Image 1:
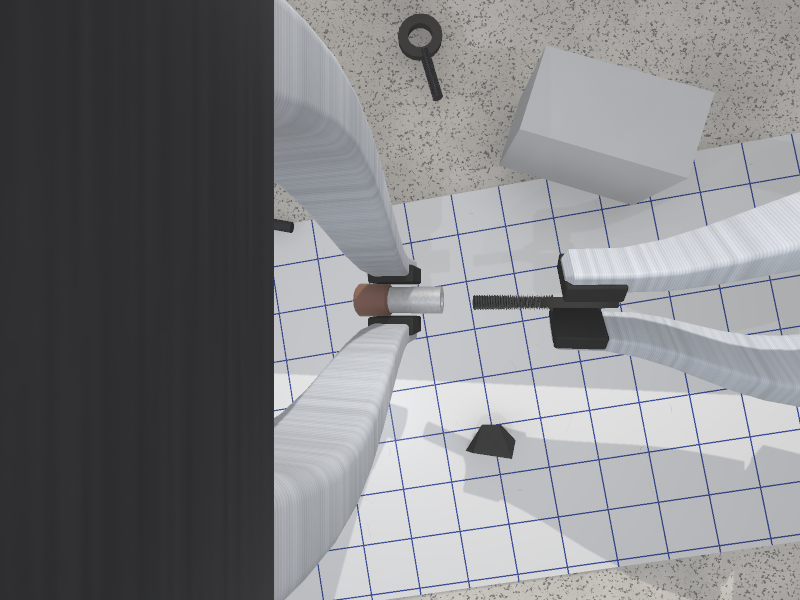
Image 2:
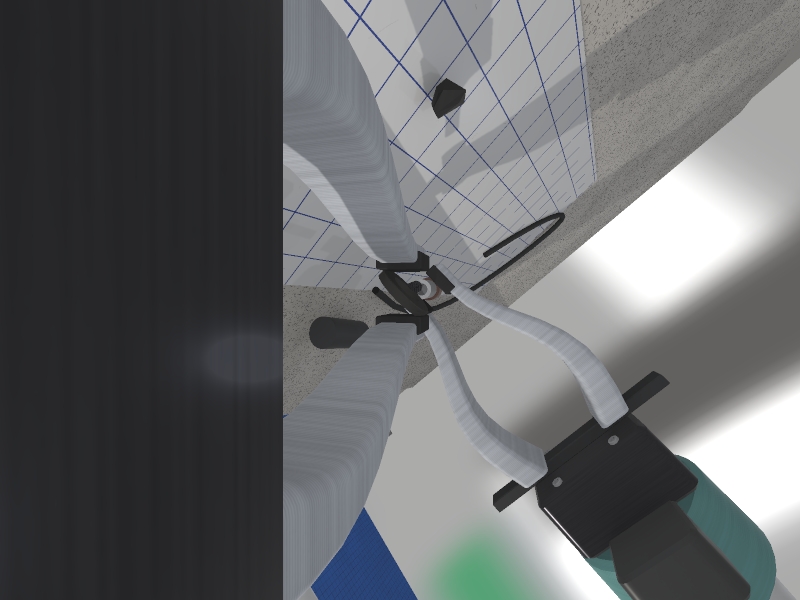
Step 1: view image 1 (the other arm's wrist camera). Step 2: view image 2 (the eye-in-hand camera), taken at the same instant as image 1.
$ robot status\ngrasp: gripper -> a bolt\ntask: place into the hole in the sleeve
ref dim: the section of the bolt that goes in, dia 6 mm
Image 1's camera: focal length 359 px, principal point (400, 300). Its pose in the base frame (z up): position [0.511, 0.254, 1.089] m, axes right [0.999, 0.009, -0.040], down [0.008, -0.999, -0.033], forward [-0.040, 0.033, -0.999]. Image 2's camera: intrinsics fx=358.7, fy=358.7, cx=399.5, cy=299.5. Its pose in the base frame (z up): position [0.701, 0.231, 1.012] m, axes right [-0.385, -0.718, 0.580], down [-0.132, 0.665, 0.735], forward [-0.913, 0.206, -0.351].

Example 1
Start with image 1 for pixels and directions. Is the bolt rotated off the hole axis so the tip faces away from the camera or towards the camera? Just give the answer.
away

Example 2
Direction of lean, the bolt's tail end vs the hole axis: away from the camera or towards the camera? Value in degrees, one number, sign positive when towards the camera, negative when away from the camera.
+5

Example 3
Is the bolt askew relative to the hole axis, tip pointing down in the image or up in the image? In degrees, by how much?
0 deg

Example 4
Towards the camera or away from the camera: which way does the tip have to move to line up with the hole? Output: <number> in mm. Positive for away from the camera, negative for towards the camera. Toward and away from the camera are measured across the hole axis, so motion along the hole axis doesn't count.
-1.3

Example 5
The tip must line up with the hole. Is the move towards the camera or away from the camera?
towards
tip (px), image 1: (473, 302)
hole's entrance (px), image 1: (442, 300)
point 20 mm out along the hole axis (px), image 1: (494, 300)
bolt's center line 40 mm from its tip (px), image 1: (589, 302)
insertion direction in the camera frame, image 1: [-0.96, 0.00, 0.27]
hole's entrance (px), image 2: (421, 289)
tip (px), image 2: (416, 286)
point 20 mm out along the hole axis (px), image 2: (413, 289)
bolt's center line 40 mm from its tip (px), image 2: (402, 293)
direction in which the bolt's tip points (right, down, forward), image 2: [0.18, -0.10, 0.98]
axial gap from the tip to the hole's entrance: 12.1 mm
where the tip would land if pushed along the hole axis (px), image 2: (420, 286)
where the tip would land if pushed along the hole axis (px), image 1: (442, 302)
